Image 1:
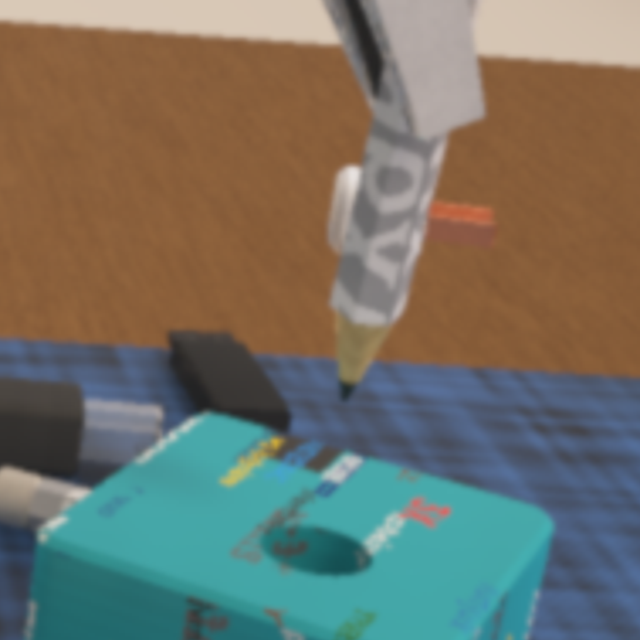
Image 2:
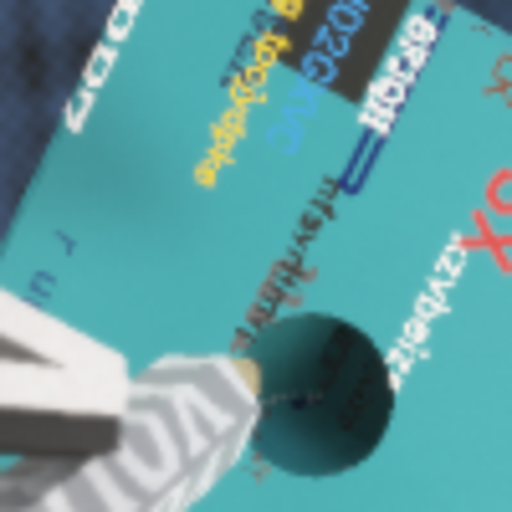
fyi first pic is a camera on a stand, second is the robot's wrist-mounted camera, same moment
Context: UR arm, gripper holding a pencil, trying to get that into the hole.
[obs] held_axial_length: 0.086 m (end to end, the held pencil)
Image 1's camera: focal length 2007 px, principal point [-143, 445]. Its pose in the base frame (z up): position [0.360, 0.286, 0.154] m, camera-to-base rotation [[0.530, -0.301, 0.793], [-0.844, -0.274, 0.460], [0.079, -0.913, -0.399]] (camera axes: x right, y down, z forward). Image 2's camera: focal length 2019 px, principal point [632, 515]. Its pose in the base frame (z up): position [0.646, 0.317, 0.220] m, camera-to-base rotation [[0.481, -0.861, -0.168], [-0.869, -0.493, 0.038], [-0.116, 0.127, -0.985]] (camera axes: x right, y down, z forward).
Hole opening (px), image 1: [315, 550]
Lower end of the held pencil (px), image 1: [344, 399]
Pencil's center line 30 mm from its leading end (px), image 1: [391, 202]
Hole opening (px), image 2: [312, 395]
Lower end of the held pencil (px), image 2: [255, 364]
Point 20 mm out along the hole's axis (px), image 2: [248, 412]
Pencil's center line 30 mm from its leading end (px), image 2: [130, 467]
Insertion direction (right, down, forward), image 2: [0.12, -0.13, 0.99]
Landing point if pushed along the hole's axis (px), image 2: [321, 352]
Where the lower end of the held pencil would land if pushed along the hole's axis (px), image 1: [317, 537]
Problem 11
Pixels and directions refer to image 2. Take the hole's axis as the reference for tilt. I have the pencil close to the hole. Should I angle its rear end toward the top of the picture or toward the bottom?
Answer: Top
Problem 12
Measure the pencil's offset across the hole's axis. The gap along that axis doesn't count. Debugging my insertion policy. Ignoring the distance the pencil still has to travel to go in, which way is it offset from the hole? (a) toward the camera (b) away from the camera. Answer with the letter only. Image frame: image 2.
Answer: a
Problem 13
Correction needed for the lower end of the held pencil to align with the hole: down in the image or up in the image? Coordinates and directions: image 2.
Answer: Down
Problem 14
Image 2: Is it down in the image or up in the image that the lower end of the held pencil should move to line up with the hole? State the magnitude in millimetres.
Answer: Down, 4 mm
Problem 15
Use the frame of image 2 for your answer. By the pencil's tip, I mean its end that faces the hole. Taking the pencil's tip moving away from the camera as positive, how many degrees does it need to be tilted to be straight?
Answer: 2°
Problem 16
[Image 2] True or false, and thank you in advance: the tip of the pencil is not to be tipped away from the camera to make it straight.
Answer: False
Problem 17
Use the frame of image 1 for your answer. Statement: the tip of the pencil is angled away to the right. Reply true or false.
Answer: false
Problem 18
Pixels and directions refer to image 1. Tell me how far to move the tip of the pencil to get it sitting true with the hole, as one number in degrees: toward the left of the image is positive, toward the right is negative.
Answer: -2°
